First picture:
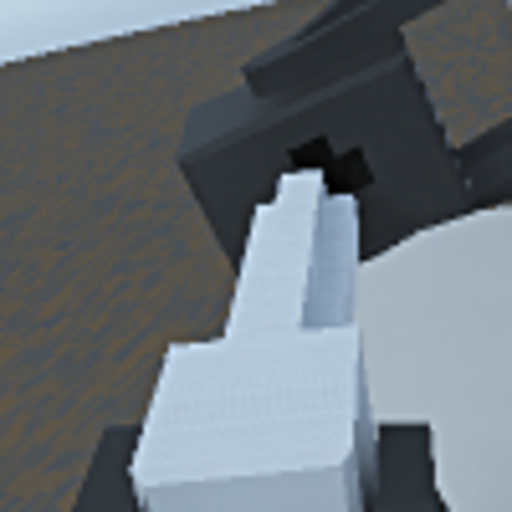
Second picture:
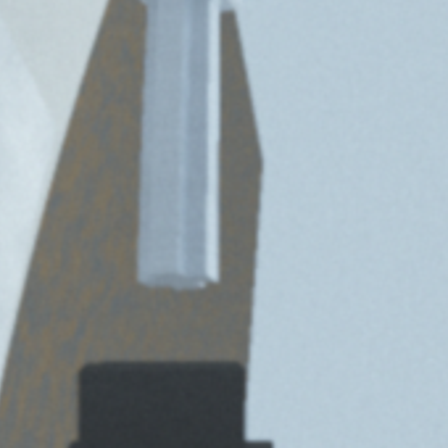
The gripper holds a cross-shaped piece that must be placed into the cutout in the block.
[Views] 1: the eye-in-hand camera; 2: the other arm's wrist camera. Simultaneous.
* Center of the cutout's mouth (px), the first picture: (325, 183)
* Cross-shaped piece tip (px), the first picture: (308, 218)
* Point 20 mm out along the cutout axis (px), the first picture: (328, 229)
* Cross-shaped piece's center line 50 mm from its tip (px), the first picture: (281, 394)
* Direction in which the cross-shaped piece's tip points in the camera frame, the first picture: [-0.01, -0.47, 0.88]
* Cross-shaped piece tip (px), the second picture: (177, 281)
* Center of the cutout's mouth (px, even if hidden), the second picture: (172, 366)
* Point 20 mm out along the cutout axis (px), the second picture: (173, 241)
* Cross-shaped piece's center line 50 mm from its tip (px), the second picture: (183, 15)
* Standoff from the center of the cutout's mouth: 14.0 mm
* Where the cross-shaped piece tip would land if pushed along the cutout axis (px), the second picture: (177, 367)
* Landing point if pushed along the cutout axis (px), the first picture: (307, 186)
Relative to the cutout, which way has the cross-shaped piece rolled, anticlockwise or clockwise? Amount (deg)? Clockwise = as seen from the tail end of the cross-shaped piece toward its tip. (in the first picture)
Clockwise, 18 degrees
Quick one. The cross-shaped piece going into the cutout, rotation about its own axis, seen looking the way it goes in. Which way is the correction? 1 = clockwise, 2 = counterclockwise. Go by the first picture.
2
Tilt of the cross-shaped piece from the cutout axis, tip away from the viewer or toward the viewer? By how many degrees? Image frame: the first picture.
Toward, 1 degree
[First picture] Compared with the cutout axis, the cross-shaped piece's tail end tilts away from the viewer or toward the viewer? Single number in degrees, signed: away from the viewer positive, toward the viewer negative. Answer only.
1
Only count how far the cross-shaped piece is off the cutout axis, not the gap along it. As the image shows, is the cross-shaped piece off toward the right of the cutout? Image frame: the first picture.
No
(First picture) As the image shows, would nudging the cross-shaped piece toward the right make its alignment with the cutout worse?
No
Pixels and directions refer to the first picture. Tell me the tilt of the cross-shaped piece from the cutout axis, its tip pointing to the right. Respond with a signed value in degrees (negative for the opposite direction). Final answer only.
3
